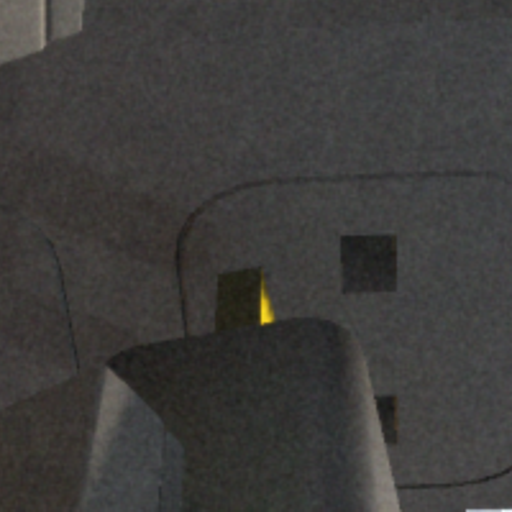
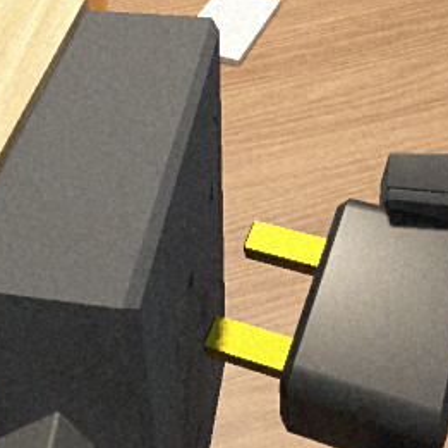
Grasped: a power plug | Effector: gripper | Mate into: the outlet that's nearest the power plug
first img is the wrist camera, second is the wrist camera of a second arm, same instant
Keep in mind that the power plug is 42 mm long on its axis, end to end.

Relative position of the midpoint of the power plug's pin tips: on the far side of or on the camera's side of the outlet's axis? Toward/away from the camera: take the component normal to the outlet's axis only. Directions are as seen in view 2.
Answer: far side

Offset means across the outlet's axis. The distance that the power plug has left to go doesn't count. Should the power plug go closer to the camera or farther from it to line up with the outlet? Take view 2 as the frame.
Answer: Closer

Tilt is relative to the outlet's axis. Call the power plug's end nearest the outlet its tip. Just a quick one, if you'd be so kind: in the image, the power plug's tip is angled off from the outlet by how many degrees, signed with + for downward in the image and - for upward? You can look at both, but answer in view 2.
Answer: -9°

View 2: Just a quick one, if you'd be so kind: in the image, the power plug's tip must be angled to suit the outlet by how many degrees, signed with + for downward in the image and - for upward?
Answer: +9°

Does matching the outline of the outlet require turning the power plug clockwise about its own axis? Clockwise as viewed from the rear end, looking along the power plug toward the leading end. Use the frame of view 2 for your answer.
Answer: yes

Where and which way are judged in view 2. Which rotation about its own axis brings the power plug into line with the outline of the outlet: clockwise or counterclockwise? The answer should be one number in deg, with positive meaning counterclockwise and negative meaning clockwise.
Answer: -9

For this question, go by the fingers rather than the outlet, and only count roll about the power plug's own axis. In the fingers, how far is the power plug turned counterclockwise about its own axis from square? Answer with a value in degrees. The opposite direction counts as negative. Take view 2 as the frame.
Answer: -21

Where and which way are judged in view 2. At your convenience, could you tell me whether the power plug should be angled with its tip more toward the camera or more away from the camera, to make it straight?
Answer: Toward

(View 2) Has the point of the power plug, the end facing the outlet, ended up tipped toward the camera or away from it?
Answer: Away from it

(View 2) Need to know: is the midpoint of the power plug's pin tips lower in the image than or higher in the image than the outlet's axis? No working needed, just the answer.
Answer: lower

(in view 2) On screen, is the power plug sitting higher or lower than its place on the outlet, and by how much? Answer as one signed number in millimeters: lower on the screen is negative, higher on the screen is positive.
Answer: -6.5 mm
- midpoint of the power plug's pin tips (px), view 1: (273, 393)
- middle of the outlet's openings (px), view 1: (370, 346)
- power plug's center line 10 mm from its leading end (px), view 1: (273, 472)
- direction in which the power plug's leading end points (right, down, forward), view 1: [0.01, -0.34, 0.94]
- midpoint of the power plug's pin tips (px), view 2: (229, 285)
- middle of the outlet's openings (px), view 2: (200, 246)
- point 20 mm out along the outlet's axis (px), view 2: (310, 258)
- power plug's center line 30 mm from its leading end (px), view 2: (389, 330)
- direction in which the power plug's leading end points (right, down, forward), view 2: [-0.92, -0.22, 0.33]
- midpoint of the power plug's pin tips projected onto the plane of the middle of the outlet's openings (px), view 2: (201, 281)
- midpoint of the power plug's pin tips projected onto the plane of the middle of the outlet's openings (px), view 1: (272, 347)
